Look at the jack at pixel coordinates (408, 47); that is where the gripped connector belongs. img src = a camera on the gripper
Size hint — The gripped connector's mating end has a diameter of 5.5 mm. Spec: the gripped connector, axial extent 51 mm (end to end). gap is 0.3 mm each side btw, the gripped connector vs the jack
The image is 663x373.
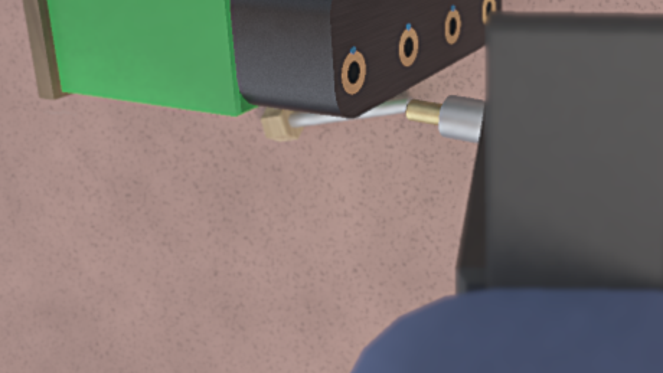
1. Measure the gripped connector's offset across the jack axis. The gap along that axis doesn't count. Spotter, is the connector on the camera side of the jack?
Yes
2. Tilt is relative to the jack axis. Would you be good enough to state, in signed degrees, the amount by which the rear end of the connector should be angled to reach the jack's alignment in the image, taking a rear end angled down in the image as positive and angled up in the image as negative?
-2.3°
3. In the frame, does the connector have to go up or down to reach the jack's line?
It has to go up in the frame.
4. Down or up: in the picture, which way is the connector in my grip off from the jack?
down
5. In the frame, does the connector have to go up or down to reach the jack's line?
It has to go up in the frame.
